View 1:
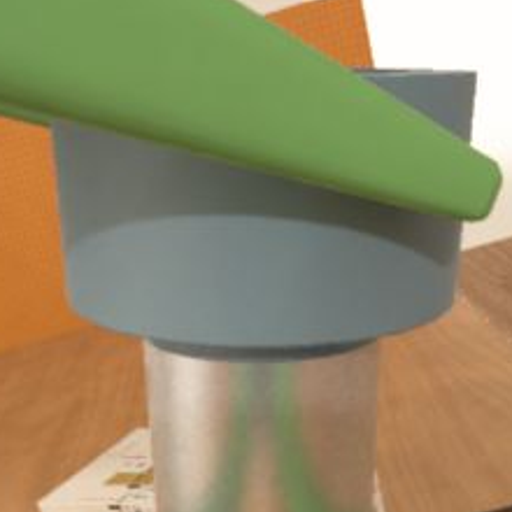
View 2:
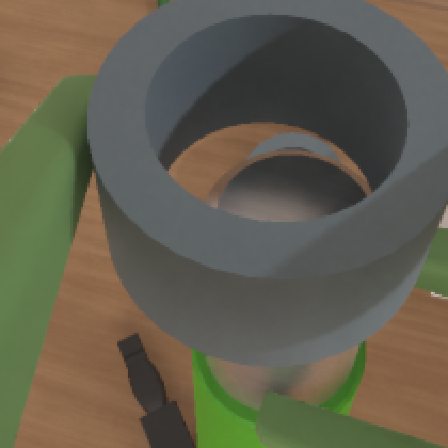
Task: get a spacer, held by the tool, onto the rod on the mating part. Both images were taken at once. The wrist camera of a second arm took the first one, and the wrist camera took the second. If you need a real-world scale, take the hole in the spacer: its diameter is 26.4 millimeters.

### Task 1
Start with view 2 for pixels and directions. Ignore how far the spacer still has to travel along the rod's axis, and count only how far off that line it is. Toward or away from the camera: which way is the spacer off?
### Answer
Away from the camera

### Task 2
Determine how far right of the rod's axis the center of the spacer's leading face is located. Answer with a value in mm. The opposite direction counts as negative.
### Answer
-3.5

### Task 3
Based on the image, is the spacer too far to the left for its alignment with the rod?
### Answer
Yes
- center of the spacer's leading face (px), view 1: (260, 293)
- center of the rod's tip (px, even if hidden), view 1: (261, 306)
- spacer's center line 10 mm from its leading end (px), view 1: (261, 185)
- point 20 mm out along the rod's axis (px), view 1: (259, 72)
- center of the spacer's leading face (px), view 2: (266, 210)
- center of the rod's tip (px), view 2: (295, 220)
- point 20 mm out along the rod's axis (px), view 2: (309, 118)
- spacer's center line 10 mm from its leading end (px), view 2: (271, 162)
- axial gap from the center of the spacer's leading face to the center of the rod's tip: 0.4 mm
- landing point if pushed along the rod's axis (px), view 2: (266, 212)
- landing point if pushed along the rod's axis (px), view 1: (260, 297)

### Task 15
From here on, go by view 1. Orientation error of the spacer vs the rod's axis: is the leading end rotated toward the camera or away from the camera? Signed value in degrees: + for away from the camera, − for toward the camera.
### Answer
0

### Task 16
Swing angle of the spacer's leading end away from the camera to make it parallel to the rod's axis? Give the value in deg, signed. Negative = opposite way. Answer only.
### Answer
0
